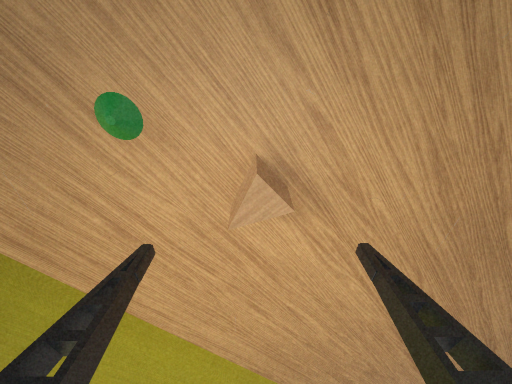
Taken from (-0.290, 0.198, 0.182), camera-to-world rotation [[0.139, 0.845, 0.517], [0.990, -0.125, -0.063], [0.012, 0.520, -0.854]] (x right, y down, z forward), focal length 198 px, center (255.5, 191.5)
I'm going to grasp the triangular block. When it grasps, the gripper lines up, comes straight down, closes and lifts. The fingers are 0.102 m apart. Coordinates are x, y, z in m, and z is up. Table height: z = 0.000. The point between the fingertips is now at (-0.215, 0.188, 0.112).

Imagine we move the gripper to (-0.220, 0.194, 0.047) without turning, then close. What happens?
The fingers miss it, and close on air.
